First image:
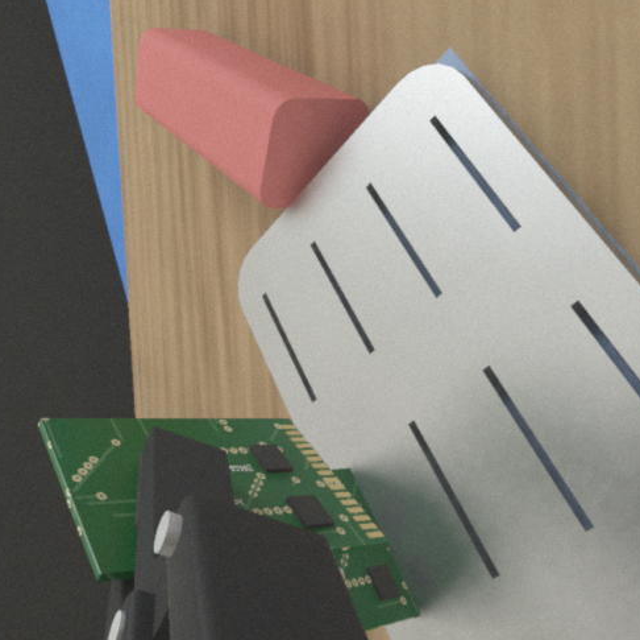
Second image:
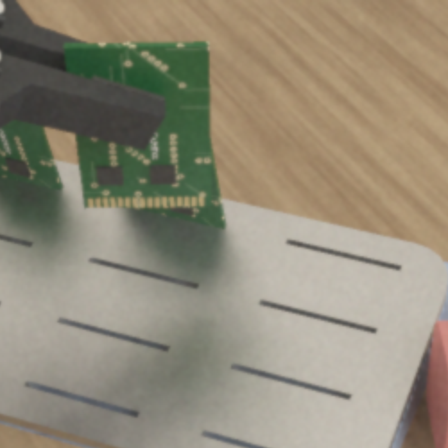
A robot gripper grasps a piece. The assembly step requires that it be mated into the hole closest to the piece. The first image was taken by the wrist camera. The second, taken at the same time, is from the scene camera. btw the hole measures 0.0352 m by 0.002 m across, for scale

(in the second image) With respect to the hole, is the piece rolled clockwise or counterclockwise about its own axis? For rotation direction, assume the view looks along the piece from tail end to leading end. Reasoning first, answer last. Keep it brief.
Across its leading end, its midline runs from (84, 206) to (211, 204)
Matched to the hole, that would run from (89, 188) to (207, 222)
So it's rolled about 22° counterclockwise
Answer: Counterclockwise
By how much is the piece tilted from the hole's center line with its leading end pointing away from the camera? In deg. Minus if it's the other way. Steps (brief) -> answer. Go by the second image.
If it were straight, the piece would be seen about 40° from end-on
It's seen about 43° from end-on
Its tail end leans 43 - 40 = 3° away from the camera, so its leading end points toward the camera
Answer: -3
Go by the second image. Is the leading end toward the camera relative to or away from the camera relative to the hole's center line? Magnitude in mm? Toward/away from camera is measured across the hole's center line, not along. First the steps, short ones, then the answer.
The second image: leading end at (148, 205), hole at (143, 272)
The first image: leading end at (334, 477), hole at (451, 494)
Let g be the gap along the axis, d the offset away from the second image's camera, and s the offset to the right in the second image
s ≈ 6.2 mm
In the second image it looks 17.2 mm out along the axis: 0.61 g + 0.79 d - 0.01 s = 17.2
In the first image it looks -6.0 mm across the axis (down is positive): 0.8 d - 0.59 s = -6.0
Solving: g = 32.1 mm, d = -2.9 mm
Answer: Toward, 2.9 mm
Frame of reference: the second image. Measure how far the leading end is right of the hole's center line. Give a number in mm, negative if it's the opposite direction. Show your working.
Leading end at (148, 205), hole at (143, 272)
Gap along the axis ≈ 31.9 mm
Pushed straight in, it lands at (165, 275)
Its miss has a component of 21.2 px right
Scale that way ≈ 3.41 px/mm
Offset = 21.2 / 3.41 = 6.2 mm
Answer: 6.2
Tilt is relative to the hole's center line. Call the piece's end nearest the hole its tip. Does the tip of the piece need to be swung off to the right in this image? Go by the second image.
Yes.
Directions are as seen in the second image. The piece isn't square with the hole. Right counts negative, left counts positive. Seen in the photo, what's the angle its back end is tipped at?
-7°
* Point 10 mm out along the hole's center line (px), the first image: (422, 498)
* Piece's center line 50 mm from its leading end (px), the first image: (99, 489)
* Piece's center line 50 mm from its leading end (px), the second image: (138, 63)
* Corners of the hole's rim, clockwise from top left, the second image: (90, 256), (199, 283), (197, 289), (87, 261)
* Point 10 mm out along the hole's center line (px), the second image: (137, 252)
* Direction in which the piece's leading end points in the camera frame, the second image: [0.00, 0.55, 0.83]
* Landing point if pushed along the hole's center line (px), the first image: (431, 468)
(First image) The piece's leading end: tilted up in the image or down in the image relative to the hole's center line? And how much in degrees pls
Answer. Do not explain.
Down, 2 degrees
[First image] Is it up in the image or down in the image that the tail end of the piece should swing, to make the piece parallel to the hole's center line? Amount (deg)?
Down, 2 degrees
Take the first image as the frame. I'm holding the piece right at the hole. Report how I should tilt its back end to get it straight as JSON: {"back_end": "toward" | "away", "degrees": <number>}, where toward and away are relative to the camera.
{"back_end": "toward", "degrees": 7}
